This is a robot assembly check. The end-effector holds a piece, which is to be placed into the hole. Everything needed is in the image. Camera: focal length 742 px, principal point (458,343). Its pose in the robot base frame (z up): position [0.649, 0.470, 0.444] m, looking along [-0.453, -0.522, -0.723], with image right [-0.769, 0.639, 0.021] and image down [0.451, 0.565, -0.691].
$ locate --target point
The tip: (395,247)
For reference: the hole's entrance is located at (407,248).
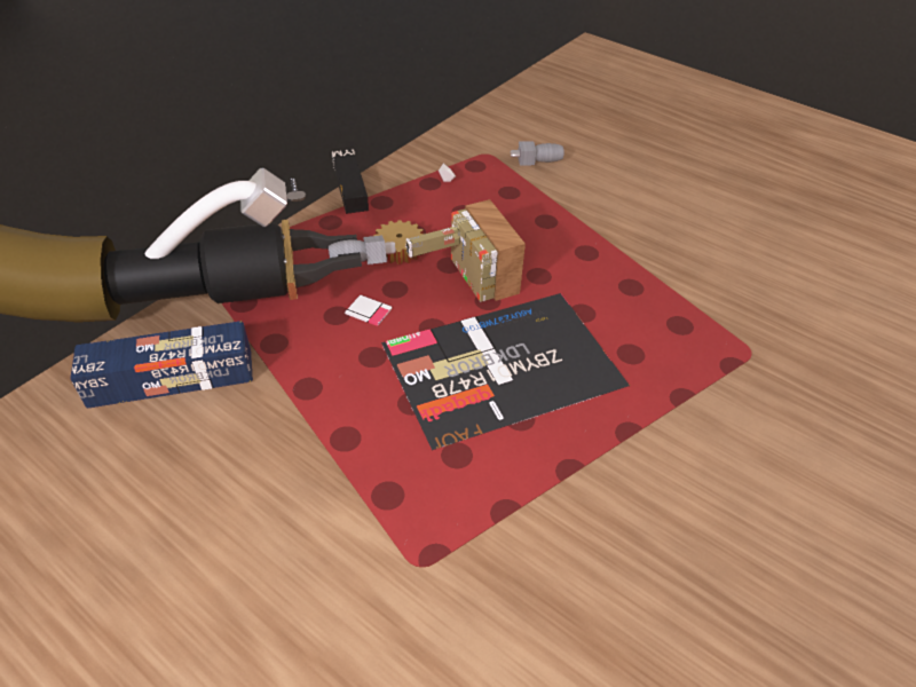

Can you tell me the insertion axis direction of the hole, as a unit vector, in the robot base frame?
[-0.96, 0.27, 0.00]

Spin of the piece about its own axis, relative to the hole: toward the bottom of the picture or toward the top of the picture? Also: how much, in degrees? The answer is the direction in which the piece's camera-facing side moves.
Hard to tell from this view: somewhere between 35 deg up and 10 deg down. A closer look or another angle would help.

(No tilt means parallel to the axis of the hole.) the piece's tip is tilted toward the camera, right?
yes

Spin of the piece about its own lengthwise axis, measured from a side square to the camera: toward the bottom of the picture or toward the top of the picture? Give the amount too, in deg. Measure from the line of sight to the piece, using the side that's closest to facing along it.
Unclear from this view: somewhere between 1 deg down and 45 deg down. A closer look or another angle would help.

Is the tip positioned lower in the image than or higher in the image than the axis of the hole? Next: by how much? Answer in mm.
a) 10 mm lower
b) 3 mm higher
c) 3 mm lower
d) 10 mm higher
b

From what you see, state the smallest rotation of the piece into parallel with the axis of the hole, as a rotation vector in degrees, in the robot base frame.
[0, 0, 12]

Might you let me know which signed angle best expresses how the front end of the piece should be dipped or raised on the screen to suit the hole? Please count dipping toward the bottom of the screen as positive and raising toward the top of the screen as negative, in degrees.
-8°

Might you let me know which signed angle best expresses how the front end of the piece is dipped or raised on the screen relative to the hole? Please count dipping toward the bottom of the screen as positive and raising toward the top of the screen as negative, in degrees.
+8°

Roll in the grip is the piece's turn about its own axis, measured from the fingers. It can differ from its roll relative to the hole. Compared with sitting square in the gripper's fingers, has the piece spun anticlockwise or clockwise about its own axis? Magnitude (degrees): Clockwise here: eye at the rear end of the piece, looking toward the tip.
Unclear from this view: probably between 10 deg anticlockwise and 54 deg anticlockwise. A closer look or another angle would help.

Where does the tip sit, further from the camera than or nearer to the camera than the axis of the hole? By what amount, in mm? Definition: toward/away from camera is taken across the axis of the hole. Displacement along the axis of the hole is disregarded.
Hard to tell from this view: somewhere between 1 mm nearer and 14 mm further. I'd look again from closer, or from another side.

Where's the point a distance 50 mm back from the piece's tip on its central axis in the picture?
(336,254)

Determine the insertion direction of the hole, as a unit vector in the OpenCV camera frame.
[0.91, -0.28, 0.29]

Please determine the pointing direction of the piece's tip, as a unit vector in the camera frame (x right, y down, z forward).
[0.98, -0.14, 0.17]

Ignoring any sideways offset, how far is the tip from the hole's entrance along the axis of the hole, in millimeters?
8 mm

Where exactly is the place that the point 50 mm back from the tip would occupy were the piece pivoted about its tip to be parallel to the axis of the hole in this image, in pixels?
(339,261)

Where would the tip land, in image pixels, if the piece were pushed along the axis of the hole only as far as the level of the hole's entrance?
(403,245)
